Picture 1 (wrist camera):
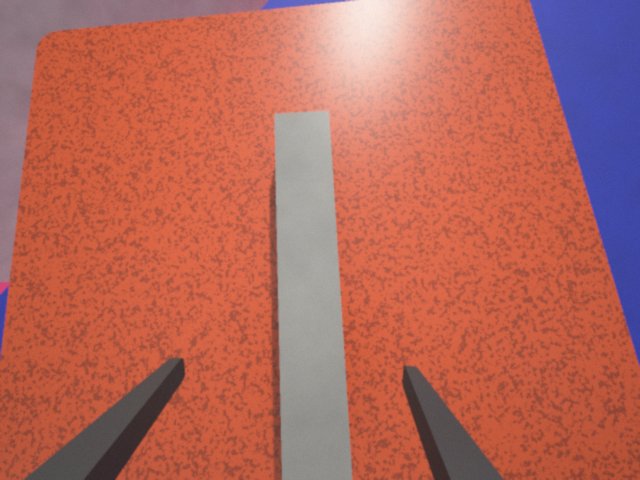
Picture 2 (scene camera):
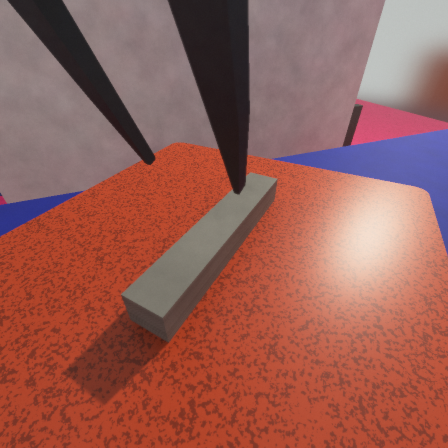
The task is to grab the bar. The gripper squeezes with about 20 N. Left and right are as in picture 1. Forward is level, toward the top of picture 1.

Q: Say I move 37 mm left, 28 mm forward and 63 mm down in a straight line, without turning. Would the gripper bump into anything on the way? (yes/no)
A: yes
